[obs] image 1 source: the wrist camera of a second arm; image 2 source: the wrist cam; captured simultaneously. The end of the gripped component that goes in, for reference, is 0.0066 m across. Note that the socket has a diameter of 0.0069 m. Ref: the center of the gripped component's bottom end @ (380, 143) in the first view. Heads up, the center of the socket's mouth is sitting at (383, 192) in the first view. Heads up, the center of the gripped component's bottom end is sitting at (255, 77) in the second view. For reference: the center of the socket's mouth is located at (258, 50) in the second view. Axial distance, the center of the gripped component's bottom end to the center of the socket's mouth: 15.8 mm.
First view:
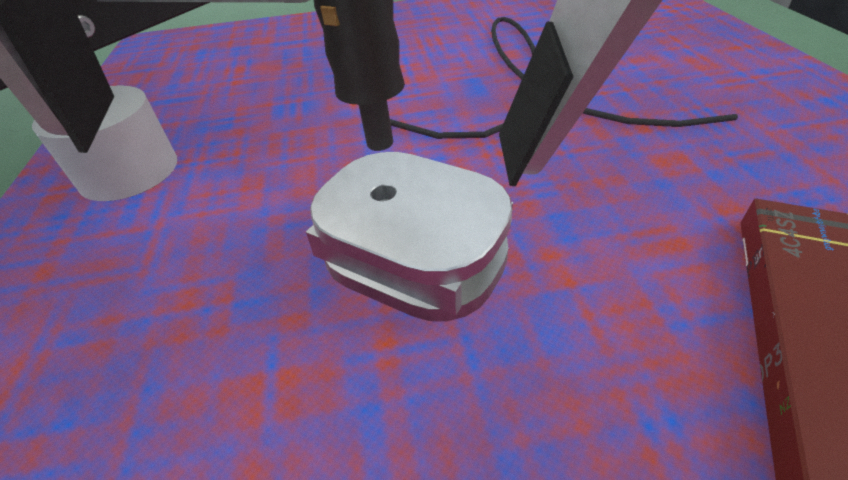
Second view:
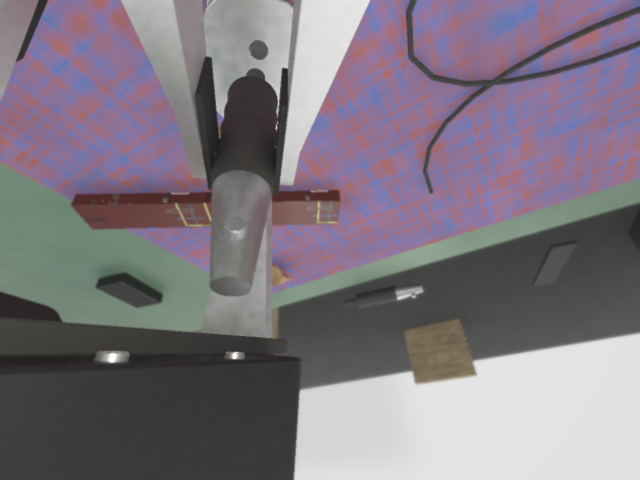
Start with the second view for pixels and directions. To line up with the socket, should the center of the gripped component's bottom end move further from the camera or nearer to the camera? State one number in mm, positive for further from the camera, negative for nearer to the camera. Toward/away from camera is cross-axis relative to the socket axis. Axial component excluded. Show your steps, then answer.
The second view: tip at (255, 77), socket at (258, 50)
The first view: tip at (380, 143), socket at (383, 192)
Let g be the gap along the axis, d the offset away from the second view's camera, and s the offset to the right in the second view
s ≈ 0.0 mm
In the second view it looks 8.2 mm out along the axis: 0.44 g + 0.9 d = 8.2
In the first view it looks 11.9 mm out along the axis: 0.79 g - 0.42 d + 0.46 s = 11.9
Solving: g = 15.8 mm, d = 1.4 mm
So: -1.4

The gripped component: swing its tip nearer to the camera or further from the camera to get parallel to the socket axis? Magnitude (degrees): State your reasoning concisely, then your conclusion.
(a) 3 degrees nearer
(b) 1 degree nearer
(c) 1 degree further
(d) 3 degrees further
If it were straight, the gripped component would be seen about 30° from end-on
It's seen about 27° from end-on
Its tail end leans 30 - 27 = 3° nearer to the camera, so its tip points further from the camera
So: a
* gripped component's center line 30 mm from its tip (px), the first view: (356, 14)
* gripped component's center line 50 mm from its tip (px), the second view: (243, 177)
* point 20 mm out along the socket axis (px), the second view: (255, 80)
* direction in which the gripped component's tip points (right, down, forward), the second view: [-0.06, -0.80, 0.60]
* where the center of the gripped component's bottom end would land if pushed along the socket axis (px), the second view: (258, 54)
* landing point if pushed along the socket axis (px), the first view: (387, 194)

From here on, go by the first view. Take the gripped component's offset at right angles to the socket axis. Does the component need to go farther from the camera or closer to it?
Farther from the camera, by 0.9 mm.
